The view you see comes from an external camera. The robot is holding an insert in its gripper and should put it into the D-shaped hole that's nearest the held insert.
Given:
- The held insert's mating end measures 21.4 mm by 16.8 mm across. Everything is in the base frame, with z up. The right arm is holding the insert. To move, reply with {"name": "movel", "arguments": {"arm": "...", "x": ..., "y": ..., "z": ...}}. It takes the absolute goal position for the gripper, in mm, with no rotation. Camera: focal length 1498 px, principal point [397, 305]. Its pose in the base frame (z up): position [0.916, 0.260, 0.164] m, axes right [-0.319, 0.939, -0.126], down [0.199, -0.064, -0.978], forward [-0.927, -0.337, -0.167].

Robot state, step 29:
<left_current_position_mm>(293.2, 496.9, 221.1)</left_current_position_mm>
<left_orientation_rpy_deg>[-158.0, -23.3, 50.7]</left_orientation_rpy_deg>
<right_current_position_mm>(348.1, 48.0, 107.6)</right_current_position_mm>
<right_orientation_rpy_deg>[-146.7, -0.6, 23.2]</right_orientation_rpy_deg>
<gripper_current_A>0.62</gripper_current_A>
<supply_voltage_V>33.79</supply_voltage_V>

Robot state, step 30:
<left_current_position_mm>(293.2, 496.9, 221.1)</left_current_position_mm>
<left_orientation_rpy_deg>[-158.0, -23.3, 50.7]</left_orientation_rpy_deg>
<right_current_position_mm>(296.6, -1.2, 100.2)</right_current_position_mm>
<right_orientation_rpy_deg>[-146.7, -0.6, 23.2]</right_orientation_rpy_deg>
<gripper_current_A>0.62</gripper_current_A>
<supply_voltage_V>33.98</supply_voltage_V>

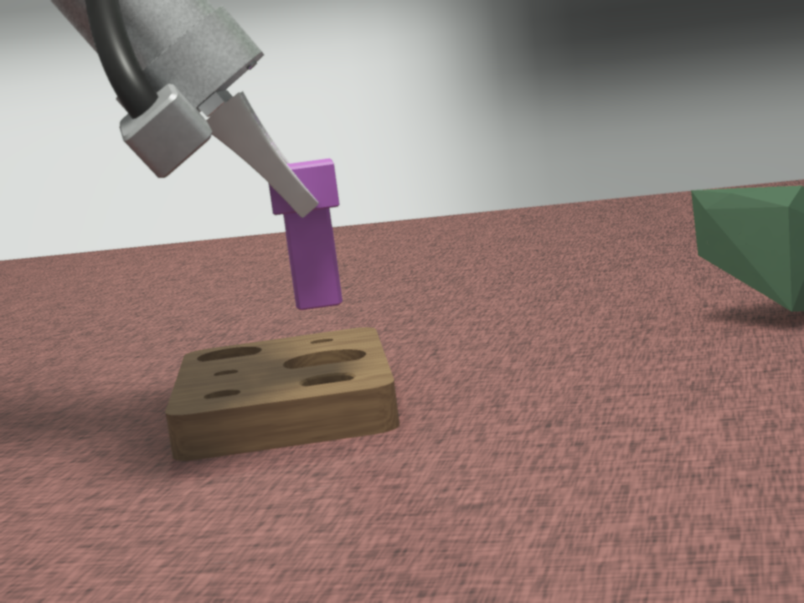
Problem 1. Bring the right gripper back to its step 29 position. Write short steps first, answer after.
Now at (296.6, -1.2, 100.2)
Move by (51.5, 49.2, 7.4)
x: 296.6 + 51.5 = 348.1
y: -1.2 + 49.2 = 48.0
z: 100.2 + 7.4 = 107.6
=> {"name": "movel", "arguments": {"arm": "right", "x": 348.1, "y": 48.0, "z": 107.6}}
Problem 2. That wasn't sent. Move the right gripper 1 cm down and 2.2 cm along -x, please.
{"name": "movel", "arguments": {"arm": "right", "x": 274.6, "y": -1.2, "z": 90.2}}
